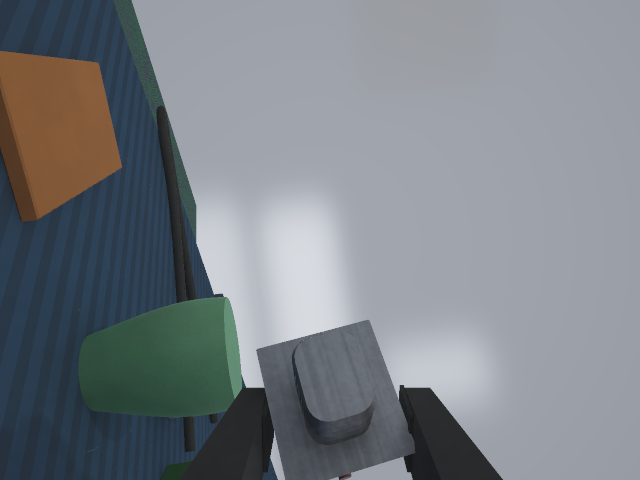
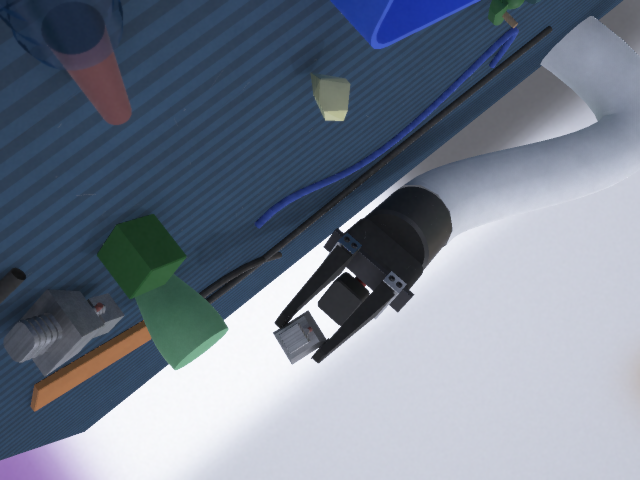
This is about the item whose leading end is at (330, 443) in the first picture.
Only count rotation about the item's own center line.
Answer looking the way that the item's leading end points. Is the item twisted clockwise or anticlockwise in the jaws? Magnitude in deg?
16° anticlockwise
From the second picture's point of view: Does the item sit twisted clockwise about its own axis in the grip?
yes
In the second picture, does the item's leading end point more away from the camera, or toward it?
toward
